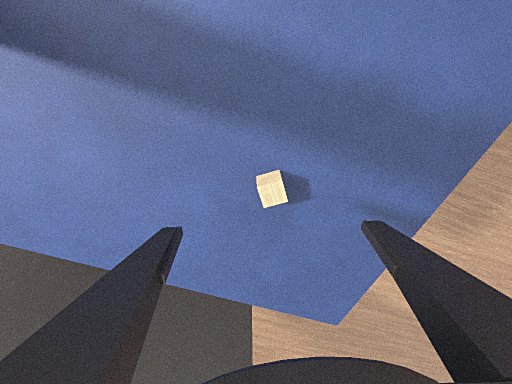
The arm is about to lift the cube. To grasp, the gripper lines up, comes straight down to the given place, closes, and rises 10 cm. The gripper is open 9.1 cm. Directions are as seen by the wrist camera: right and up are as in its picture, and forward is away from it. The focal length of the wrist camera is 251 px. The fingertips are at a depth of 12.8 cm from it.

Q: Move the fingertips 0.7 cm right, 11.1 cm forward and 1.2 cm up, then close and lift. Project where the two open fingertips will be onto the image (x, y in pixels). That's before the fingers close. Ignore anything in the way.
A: [224, 199] and [319, 196]

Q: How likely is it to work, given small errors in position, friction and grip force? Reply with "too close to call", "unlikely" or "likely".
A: too close to call
